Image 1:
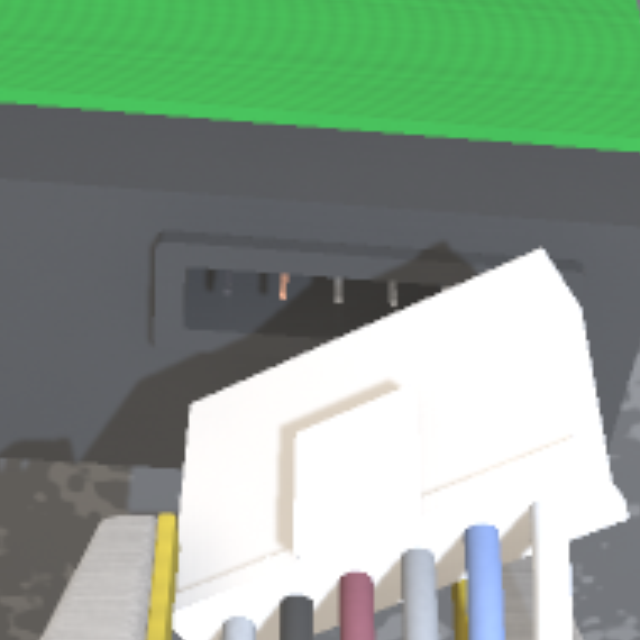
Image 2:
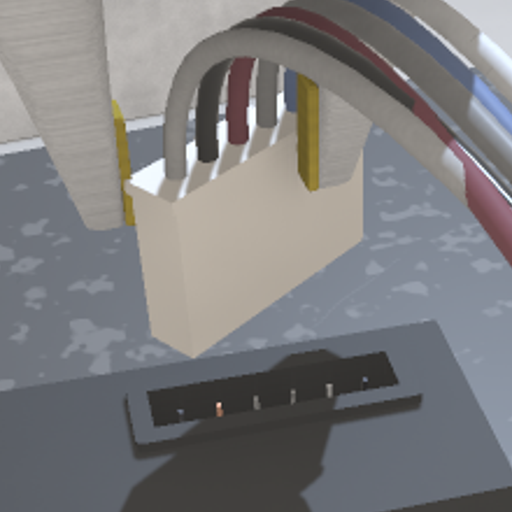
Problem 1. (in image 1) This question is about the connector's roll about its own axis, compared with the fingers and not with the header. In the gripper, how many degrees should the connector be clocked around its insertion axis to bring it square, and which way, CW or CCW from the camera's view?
31° CW

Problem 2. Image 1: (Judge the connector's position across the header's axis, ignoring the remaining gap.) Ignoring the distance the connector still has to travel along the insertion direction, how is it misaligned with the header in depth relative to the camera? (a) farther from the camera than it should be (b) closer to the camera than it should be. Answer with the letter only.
b

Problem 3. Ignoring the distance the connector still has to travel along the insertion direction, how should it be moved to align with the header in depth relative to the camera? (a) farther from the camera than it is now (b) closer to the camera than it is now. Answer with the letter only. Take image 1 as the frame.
a

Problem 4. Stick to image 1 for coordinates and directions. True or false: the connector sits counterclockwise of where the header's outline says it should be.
True.

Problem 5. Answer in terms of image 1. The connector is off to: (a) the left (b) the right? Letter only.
b

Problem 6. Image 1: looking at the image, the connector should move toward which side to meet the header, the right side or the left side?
the left side
